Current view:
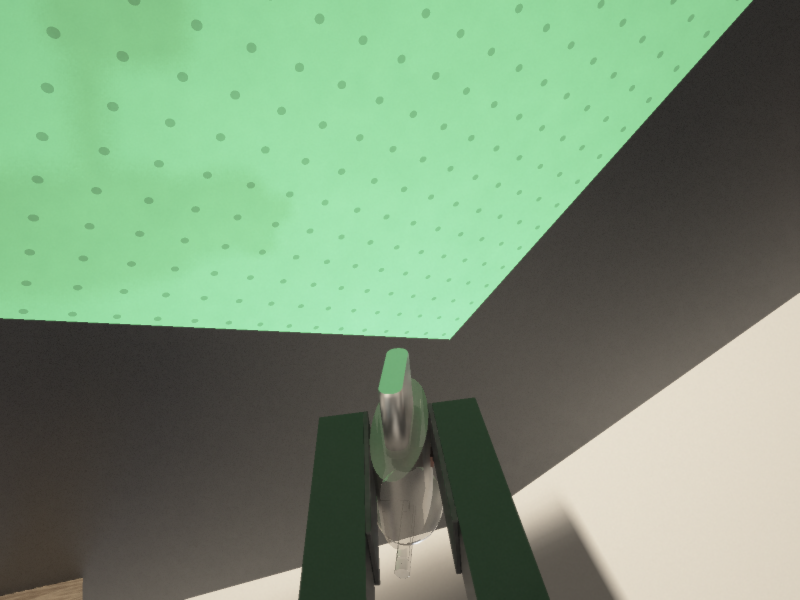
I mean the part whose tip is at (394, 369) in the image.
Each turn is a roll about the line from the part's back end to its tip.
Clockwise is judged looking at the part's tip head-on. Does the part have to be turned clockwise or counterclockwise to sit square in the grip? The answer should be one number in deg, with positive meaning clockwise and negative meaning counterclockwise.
-11
